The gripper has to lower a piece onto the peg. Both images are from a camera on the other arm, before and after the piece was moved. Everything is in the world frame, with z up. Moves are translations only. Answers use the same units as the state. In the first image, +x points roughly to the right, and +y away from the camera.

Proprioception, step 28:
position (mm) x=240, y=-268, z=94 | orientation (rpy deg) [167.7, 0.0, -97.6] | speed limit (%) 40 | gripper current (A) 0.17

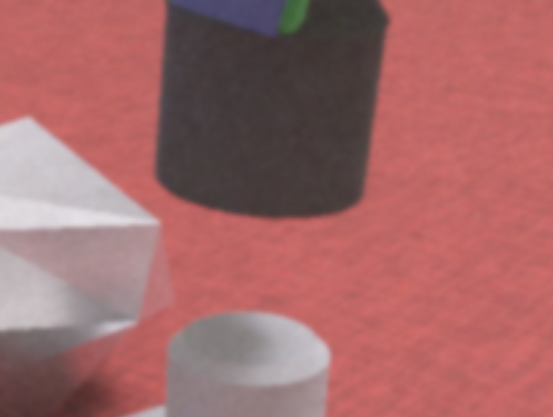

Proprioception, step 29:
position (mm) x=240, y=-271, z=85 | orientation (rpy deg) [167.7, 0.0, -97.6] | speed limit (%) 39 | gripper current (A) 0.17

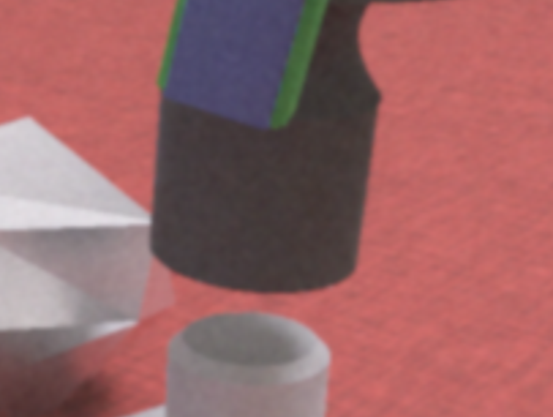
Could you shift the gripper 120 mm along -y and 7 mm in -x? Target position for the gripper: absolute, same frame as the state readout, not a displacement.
x=233, y=-391, z=85
